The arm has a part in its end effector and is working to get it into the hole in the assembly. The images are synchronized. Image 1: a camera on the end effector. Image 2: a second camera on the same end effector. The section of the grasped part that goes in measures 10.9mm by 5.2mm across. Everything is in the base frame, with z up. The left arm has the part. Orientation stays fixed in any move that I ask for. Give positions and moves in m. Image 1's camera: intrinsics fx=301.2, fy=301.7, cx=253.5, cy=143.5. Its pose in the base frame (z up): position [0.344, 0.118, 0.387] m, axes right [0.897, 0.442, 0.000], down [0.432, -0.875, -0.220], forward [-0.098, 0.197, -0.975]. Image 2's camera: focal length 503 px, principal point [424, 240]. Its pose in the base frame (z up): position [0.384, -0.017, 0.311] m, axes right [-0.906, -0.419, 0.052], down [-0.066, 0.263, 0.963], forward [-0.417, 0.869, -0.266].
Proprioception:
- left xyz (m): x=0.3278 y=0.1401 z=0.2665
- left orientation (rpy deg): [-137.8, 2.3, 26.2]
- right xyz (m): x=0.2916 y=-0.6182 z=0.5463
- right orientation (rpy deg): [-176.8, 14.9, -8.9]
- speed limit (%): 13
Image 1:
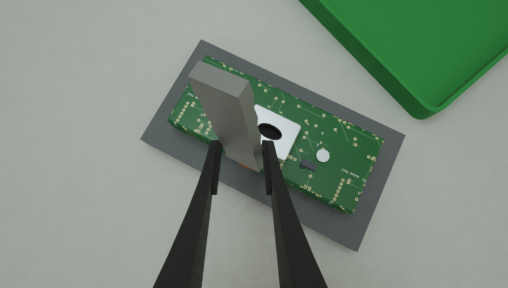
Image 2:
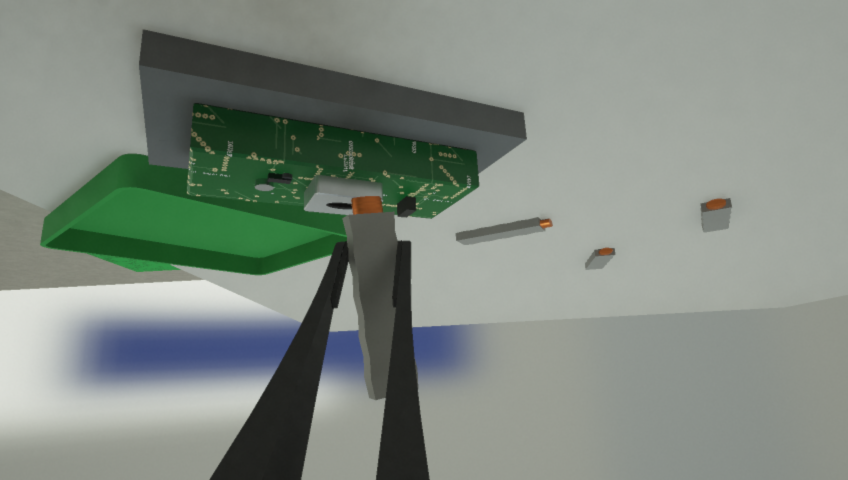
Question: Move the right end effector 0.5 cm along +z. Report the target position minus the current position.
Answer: x=0.0000 y=0.0000 z=0.0050
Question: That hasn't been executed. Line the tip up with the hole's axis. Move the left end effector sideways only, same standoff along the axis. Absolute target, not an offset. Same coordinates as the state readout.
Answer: x=0.3304 y=0.1588 z=0.2665
